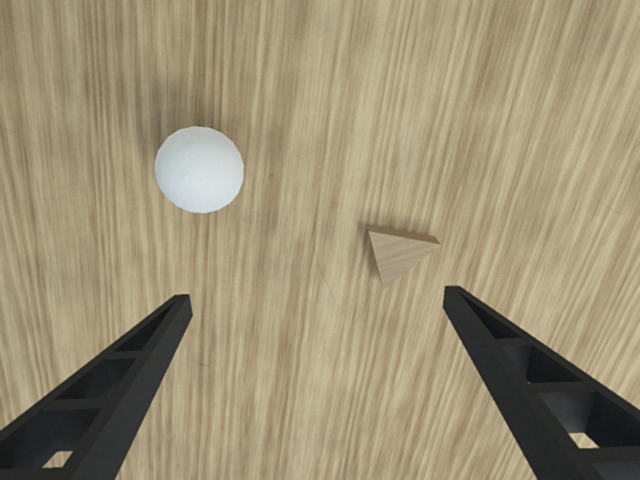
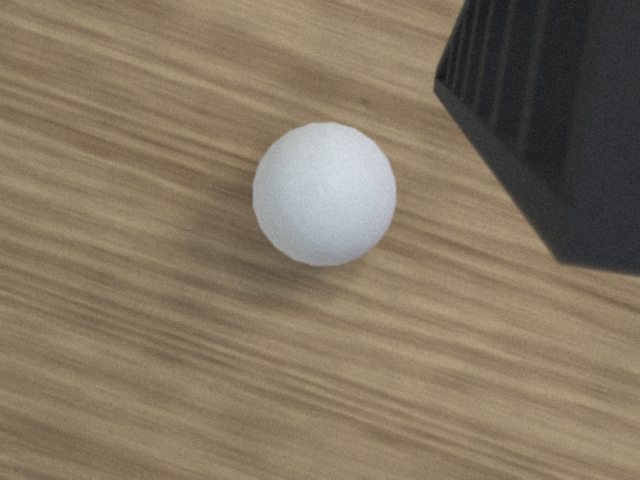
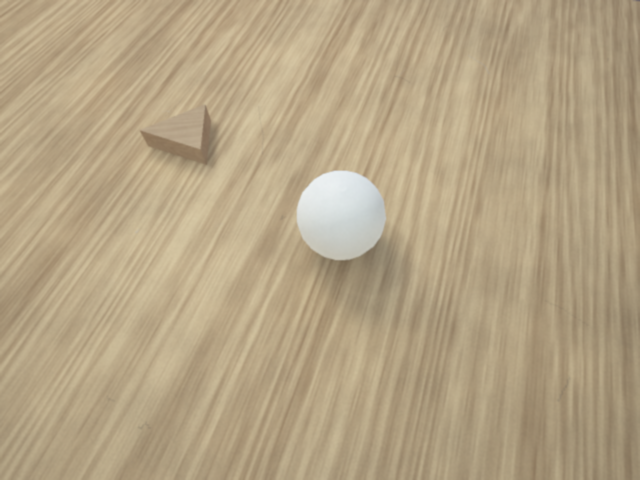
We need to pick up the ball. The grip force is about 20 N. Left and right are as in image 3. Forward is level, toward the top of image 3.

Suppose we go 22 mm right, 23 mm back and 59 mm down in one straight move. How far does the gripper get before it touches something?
All the way
